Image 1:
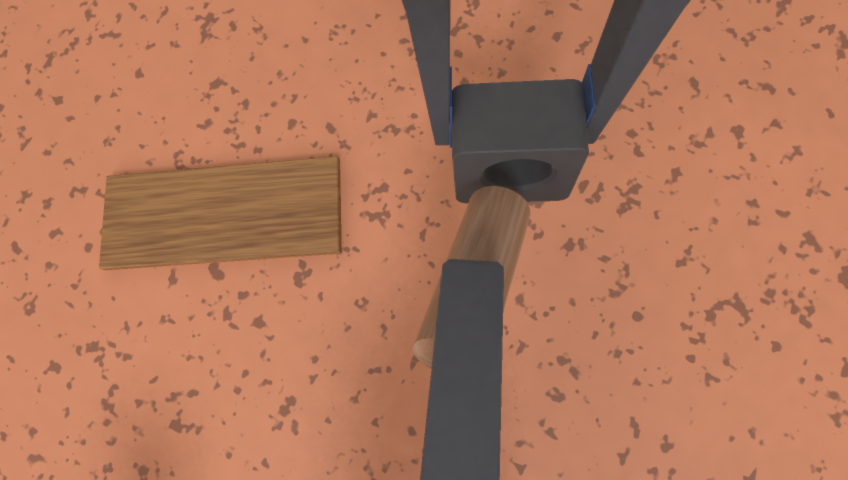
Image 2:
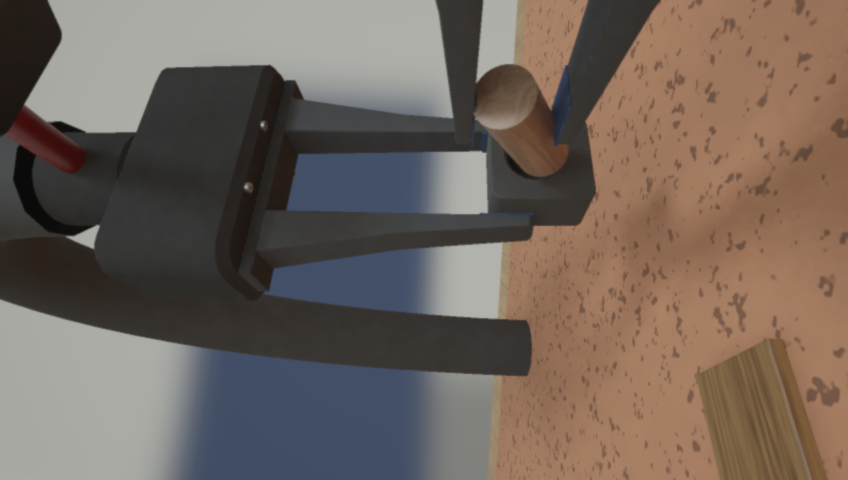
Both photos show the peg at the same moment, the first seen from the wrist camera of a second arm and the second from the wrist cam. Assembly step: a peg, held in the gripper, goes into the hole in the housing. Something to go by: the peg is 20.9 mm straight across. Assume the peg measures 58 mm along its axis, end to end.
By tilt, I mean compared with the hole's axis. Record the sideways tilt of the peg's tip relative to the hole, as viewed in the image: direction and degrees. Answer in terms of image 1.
Right, 14.6°

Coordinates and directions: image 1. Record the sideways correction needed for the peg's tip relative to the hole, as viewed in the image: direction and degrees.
Left, 14.6°

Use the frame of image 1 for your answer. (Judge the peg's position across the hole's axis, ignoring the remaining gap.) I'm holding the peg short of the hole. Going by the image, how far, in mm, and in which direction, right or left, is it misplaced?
6.6 mm, left

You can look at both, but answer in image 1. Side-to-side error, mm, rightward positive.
-6.6 mm

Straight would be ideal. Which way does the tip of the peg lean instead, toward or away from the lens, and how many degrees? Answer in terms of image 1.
Away from the lens, 23.9°
